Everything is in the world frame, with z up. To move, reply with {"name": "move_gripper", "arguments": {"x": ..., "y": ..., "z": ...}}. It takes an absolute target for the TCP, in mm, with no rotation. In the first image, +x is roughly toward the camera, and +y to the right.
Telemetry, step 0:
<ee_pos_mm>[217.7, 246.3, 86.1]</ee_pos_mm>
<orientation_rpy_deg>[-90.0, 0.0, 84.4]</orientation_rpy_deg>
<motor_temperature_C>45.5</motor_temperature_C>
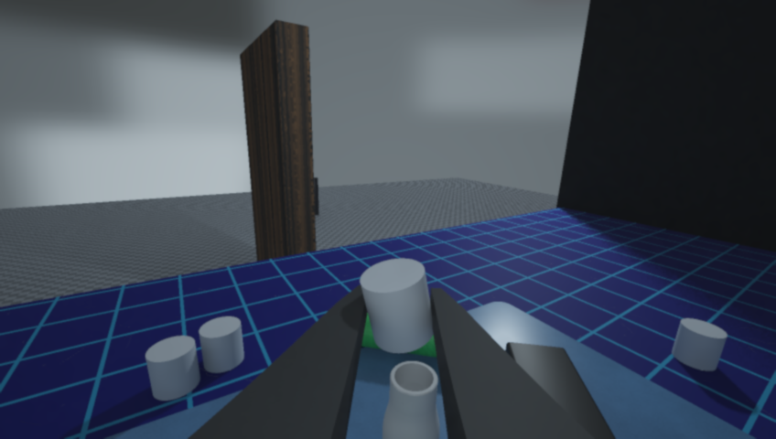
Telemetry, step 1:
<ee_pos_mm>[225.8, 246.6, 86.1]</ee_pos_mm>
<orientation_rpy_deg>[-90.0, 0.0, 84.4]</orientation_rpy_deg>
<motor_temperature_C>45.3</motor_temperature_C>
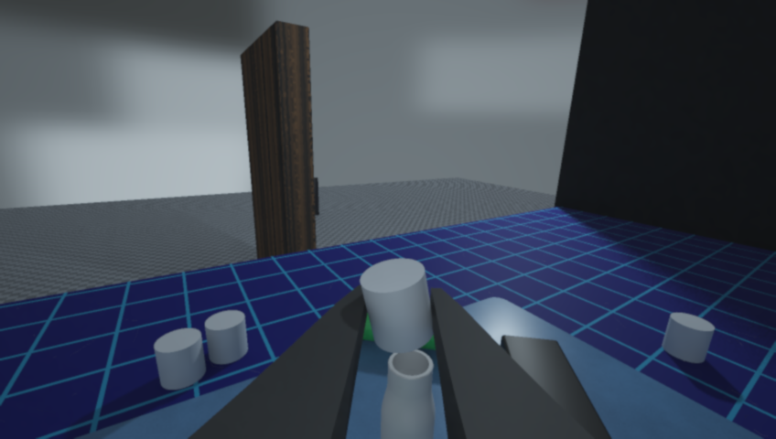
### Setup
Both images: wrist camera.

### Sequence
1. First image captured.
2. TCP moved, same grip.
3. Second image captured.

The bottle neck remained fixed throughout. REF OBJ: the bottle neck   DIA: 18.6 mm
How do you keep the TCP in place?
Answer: {"name": "move_gripper", "arguments": {"x": 225.8, "y": 246.6, "z": 86.1}}
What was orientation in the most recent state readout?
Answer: [-90.0, 0.0, 84.4]
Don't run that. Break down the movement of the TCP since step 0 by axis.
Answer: [8.1, 0.3, 0.0]
